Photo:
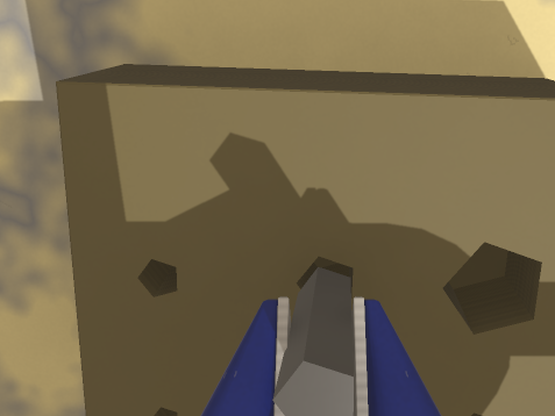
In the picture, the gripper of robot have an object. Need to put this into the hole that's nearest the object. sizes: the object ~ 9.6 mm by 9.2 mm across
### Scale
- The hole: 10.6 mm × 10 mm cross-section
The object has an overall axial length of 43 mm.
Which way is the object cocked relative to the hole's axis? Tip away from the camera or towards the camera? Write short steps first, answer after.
Tip at [326, 293]
30 mm back along its center line: [321, 356]
If it were straight, that would be at [326, 380]
The difference has a component of 23.1 px towards the camera
At about 6.66 px/mm, that's 23.1 / 6.66 = 3.5 mm
Its back end leans asin(3.5 / 30) = 7° that way, so its tip points away from the camera
So: Away

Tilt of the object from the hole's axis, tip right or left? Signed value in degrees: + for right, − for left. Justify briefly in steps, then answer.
Tip at [326, 293]
30 mm back along its center line: [321, 356]
If it were straight, that would be at [326, 380]
The difference has a component of 5.3 px left
At about 7.51 px/mm, that's 5.3 / 7.51 = 0.7 mm
Its back end leans asin(0.7 / 30) = 1° that way, so its tip points right
So: 1

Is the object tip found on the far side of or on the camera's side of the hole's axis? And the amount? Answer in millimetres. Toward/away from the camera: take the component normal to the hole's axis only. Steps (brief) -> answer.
Tip at [326, 293], hole at [327, 284]
Gap along the axis ≈ 2.7 mm
Pushed straight in, it lands at [326, 287]
Its miss has a component of 3.4 px away from the camera
Scale that way ≈ 5.17 px/mm
Offset = 3.4 / 5.17 = 0.7 mm
So: Far side, 0.7 mm

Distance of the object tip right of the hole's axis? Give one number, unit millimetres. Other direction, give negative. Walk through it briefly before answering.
Tip at [326, 293], hole at [327, 284]
Gap along the axis ≈ 2.7 mm
Pushed straight in, it lands at [326, 287]
Its miss has a component of 0.2 px left
Scale that way ≈ 5.59 px/mm
Offset = 0.2 / 5.59 = 0.0 mm
So: 0.0
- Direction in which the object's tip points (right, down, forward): [0.03, -0.21, 0.98]
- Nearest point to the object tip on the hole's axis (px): [327, 290]
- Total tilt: 7°
